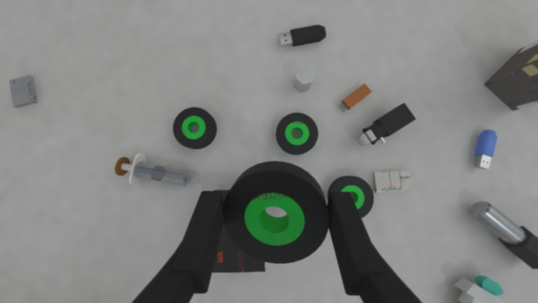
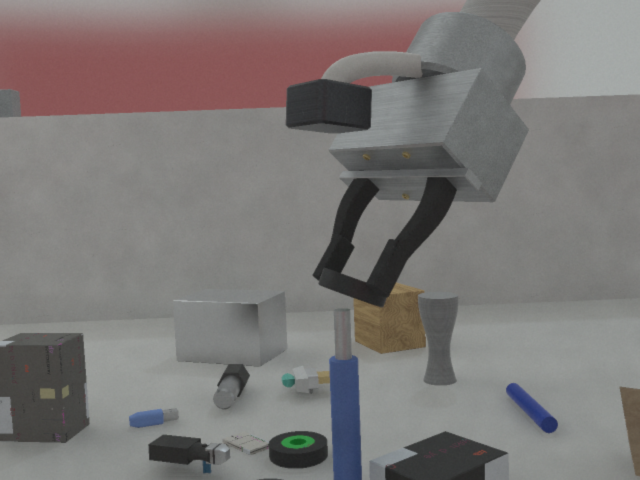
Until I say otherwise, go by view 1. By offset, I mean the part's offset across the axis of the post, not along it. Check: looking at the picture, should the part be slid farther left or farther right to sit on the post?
Farther right
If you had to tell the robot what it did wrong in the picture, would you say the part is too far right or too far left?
I'd say it's too far left.
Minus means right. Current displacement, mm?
4.2 mm
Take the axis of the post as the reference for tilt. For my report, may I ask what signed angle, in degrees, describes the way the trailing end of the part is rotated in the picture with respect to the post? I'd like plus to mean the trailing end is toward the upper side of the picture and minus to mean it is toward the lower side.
-22°
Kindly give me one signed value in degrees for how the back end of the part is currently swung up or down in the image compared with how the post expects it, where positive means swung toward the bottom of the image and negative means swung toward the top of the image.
+22°
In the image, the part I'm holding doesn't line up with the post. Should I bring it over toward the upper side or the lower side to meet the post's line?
upper
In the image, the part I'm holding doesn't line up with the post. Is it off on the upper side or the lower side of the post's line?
lower
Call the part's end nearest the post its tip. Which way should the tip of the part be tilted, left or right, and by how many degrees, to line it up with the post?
Left, 7 degrees
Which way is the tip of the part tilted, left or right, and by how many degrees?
Right, 7 degrees
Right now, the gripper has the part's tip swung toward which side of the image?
Right
